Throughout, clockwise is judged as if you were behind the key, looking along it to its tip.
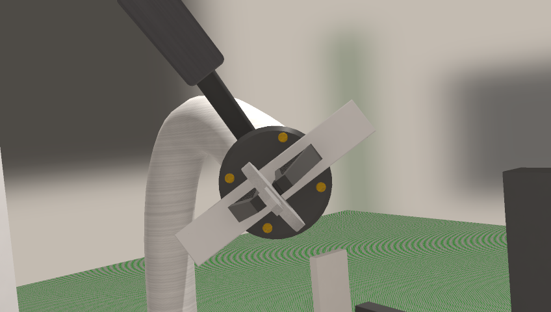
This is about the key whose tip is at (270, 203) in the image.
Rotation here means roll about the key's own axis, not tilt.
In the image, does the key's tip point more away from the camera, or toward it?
Toward
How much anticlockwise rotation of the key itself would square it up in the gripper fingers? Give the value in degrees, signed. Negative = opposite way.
4
